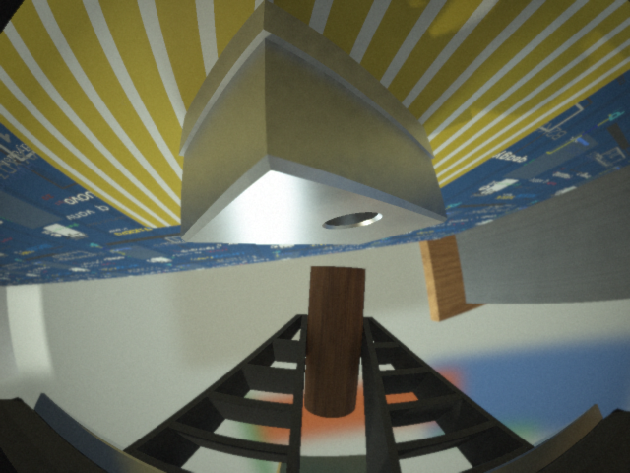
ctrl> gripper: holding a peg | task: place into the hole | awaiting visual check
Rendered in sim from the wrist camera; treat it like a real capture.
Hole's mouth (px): [352, 221]
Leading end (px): [338, 268]
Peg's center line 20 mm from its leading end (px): [334, 339]
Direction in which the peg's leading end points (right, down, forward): [0.05, -0.99, 0.16]
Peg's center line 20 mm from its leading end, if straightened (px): [348, 338]
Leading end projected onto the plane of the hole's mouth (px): [331, 224]
